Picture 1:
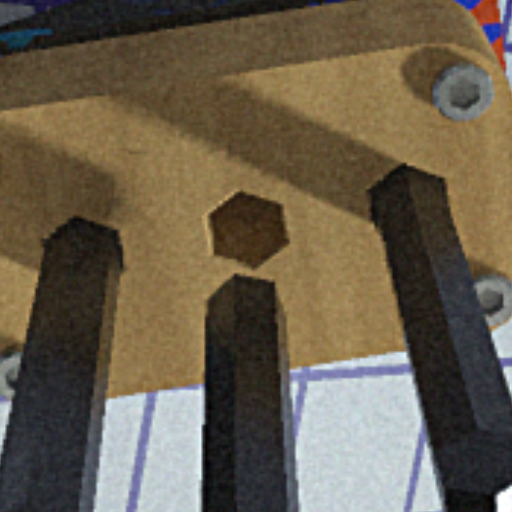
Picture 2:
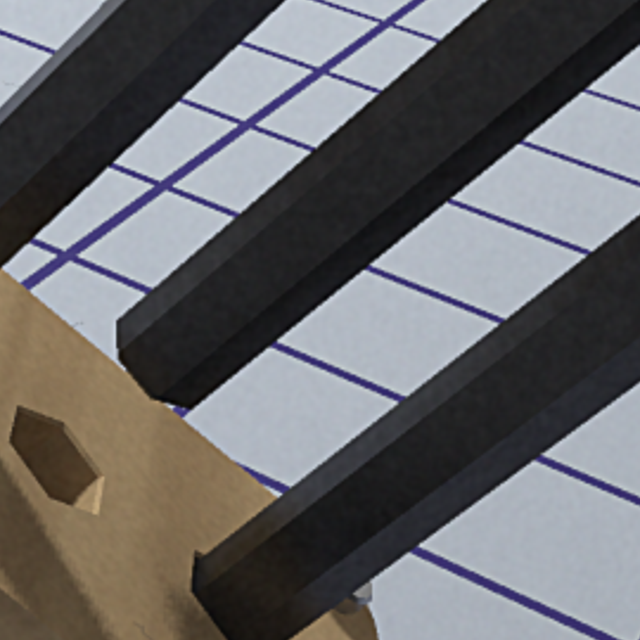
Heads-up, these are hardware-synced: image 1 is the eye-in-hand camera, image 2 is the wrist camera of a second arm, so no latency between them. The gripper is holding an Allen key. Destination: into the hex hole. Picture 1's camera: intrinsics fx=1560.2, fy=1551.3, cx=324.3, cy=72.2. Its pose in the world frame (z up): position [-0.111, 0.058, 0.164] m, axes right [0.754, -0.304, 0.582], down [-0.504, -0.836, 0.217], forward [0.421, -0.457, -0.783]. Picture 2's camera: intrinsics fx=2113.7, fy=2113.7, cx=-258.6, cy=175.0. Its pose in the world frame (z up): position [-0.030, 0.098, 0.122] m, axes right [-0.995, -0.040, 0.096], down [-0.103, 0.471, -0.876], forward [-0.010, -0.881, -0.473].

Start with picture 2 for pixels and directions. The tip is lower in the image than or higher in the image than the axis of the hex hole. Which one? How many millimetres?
1 mm higher
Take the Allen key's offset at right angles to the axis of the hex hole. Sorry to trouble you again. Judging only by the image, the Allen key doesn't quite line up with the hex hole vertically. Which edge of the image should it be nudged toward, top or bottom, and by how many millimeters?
Bottom, 1 mm
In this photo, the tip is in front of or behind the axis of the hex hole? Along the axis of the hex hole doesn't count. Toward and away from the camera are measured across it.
behind
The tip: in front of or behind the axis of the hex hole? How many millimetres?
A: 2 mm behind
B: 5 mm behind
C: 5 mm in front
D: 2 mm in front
B
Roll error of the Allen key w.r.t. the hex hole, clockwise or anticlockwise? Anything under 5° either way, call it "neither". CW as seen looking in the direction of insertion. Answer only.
anticlockwise
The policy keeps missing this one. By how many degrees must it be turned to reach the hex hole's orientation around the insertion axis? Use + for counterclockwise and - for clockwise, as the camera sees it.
-7°
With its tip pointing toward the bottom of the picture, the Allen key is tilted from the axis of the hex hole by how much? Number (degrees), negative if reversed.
-1
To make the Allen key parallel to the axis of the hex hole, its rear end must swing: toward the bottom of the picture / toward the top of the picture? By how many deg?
1° up
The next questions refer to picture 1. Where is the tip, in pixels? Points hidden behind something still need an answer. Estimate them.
[246, 305]
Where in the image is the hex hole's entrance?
[246, 230]
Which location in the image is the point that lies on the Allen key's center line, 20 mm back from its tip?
[248, 415]
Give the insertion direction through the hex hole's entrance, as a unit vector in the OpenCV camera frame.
[-0.07, -0.35, 0.93]
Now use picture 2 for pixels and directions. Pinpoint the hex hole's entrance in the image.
[57, 459]
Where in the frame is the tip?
[149, 369]
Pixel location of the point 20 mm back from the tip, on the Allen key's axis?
[353, 197]
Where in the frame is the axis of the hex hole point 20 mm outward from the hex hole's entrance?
[252, 292]
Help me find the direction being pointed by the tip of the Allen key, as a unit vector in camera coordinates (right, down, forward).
[-0.60, 0.63, 0.49]
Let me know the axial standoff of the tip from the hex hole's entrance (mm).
8
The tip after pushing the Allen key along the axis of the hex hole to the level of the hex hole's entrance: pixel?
[73, 434]
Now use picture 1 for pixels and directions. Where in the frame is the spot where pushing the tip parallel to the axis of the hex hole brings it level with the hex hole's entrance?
[244, 268]
